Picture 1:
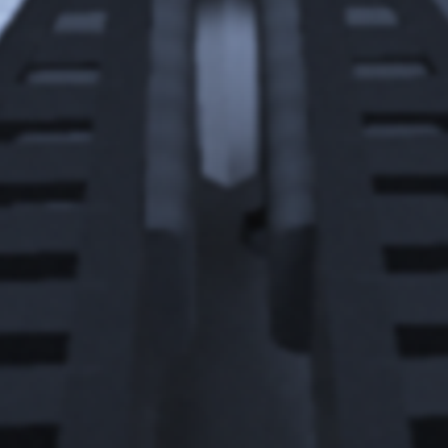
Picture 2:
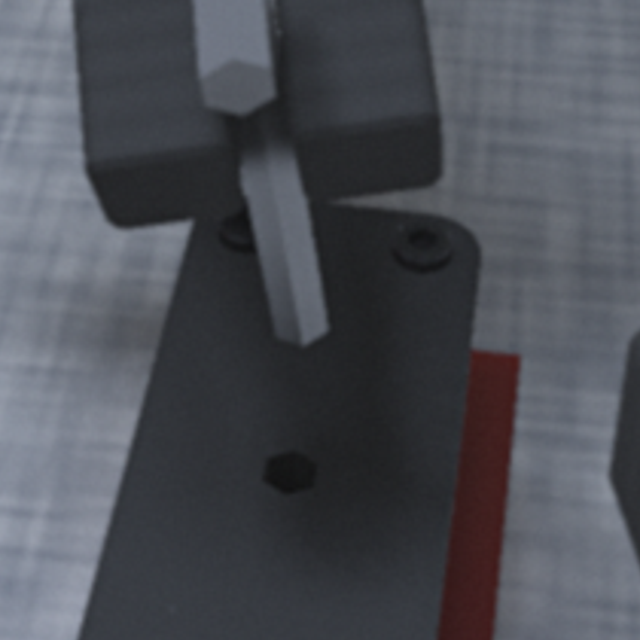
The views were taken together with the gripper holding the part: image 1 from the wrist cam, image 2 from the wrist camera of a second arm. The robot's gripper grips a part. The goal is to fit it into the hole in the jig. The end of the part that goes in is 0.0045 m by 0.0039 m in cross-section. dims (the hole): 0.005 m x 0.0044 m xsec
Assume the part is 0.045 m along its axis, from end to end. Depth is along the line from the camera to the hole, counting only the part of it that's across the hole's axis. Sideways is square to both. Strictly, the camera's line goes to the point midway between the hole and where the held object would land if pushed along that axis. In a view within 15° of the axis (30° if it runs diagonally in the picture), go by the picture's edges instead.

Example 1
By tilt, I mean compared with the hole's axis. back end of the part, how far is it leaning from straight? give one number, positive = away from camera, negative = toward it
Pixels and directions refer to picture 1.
+4°
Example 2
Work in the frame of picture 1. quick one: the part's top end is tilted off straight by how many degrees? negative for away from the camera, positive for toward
-4°
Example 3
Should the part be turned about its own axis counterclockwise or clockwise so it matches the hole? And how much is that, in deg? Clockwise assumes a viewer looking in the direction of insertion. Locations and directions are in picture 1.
13° clockwise
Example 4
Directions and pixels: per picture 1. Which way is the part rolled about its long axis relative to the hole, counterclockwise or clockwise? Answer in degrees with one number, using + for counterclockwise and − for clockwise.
13
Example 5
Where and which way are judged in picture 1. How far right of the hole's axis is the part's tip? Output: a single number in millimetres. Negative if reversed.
-0.8
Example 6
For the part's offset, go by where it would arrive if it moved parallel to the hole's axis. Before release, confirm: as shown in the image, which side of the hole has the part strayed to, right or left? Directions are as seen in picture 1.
Left
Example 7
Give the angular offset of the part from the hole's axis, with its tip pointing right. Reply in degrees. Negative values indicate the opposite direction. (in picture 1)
-10
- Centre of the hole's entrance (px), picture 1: (264, 230)
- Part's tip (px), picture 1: (228, 162)
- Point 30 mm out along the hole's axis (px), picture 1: (213, 94)
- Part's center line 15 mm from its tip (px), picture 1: (226, 59)
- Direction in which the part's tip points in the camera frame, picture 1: [0.01, 0.66, 0.75]
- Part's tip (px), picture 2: (301, 324)
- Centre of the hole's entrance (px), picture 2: (289, 472)
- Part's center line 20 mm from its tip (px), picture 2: (269, 155)
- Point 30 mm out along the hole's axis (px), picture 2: (294, 209)
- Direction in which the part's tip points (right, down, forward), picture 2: [0.18, 0.59, 0.78]
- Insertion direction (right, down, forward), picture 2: [0.05, 0.70, 0.71]
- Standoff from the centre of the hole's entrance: 17.6 mm
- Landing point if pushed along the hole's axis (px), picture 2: (298, 469)
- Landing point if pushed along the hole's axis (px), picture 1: (257, 234)
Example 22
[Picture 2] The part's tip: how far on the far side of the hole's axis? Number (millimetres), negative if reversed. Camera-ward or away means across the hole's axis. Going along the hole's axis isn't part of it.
0.3
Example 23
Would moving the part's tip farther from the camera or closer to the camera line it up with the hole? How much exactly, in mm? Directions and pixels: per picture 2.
0.3 mm closer
